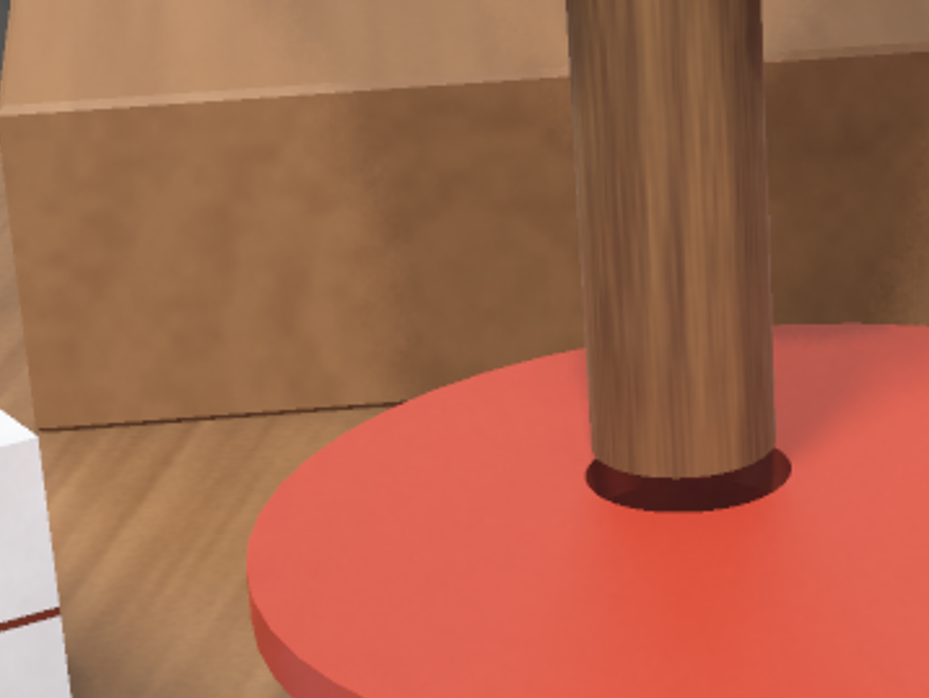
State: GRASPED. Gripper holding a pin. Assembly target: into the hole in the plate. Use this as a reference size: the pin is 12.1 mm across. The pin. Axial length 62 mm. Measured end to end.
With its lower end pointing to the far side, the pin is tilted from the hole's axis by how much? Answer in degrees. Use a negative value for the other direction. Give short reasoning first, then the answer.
If it were straight, the pin would be seen about 68° from end-on
It's seen about 68° from end-on
Its rear end leans 68 - 68 = 0°
Final answer: 0
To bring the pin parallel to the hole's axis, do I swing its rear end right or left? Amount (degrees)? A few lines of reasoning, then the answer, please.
Lower end at (683, 441)
20 mm back along its center line: (670, 145)
If it were straight, that would be at (669, 145)
The difference has a component of 0.4 px right
At about 15.92 px/mm, that's 0.4 / 15.92 = 0.0 mm
Its rear end leans asin(0.0 / 20) = 0° that way
Final answer: 0°
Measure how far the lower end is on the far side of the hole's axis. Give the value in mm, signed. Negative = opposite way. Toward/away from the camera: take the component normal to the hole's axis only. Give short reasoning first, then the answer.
Lower end at (683, 441), hole at (688, 471)
Gap along the axis ≈ 1.9 mm
Pushed straight in, it lands at (684, 468)
Its miss has a component of 2.9 px to the far side
Scale that way ≈ 5.95 px/mm
Offset = 2.9 / 5.95 = 0.5 mm
Final answer: 0.5
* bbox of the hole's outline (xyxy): [584, 432, 791, 512]
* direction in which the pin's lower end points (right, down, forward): [0.03, 0.87, 0.50]
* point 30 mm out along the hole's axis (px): (667, 20)
